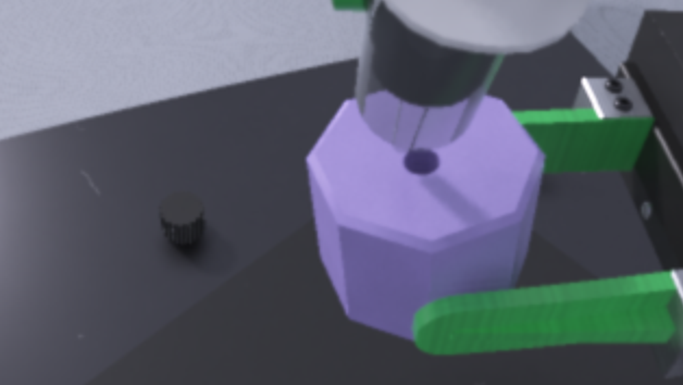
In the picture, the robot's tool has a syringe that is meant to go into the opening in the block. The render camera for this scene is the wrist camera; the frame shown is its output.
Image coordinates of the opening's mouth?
(421, 161)

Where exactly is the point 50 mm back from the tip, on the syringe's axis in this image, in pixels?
(438, 21)

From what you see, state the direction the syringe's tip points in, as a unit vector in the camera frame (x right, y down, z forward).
[-0.18, 0.34, 0.92]

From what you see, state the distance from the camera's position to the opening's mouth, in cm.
16.3 cm

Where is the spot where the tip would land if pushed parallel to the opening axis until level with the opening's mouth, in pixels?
(402, 160)

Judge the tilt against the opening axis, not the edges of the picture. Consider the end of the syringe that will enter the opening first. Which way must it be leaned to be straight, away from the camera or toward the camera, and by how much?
Toward the camera, 24°

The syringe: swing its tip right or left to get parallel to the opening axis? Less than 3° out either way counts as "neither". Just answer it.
Right

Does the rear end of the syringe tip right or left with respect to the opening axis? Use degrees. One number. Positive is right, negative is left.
7

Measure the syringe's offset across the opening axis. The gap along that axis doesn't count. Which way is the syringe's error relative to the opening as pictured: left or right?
Left
